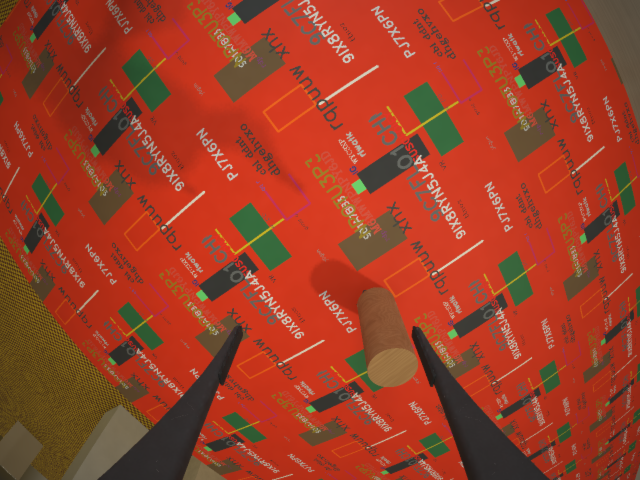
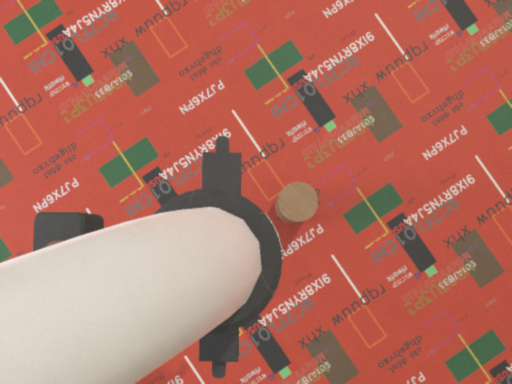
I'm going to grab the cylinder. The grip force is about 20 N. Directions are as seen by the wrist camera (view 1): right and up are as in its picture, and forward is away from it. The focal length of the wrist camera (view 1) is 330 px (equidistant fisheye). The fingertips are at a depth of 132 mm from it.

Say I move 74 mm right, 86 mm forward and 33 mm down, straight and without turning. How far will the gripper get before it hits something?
About 98 mm

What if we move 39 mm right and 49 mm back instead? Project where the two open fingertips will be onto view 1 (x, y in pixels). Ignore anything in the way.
(343, 379) and (559, 357)
